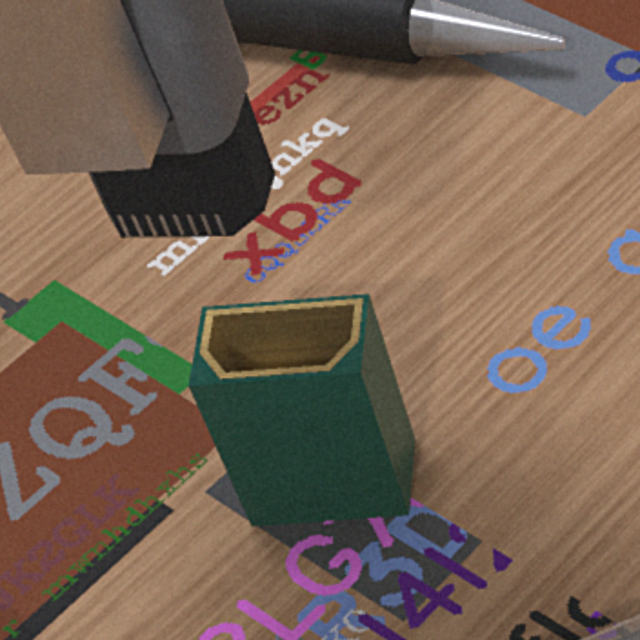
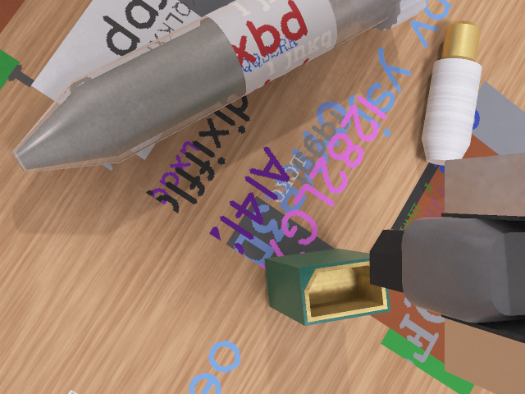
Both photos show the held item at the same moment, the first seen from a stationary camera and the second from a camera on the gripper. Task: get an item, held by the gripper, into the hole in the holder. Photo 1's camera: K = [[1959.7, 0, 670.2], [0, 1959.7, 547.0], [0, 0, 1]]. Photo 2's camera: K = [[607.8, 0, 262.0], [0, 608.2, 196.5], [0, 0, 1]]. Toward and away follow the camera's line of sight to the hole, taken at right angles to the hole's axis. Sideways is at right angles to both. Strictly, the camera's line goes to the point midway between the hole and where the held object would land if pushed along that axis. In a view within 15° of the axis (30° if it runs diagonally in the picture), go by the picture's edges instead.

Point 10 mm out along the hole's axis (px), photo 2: x=361, y=295
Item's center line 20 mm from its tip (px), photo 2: x=473, y=263
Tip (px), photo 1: x=188, y=207
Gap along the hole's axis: 37.1 mm
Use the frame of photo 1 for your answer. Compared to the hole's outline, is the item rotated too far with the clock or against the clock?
with
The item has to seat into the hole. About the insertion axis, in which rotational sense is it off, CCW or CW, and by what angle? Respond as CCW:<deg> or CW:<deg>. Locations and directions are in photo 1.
CW:5.9
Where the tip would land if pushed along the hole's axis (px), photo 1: x=266, y=402
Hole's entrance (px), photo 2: x=345, y=290
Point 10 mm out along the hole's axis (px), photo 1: x=261, y=290
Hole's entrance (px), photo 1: x=279, y=339
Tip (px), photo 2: x=414, y=255
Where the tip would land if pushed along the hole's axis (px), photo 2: x=343, y=245
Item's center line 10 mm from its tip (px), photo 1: x=162, y=145
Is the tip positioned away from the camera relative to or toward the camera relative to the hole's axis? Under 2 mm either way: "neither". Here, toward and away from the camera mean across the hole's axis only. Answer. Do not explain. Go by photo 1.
Toward
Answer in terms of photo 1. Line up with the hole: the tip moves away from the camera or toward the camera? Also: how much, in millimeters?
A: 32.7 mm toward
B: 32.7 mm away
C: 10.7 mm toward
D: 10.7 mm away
D
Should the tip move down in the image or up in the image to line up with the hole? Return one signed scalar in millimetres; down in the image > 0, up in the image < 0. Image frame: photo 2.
+11.2
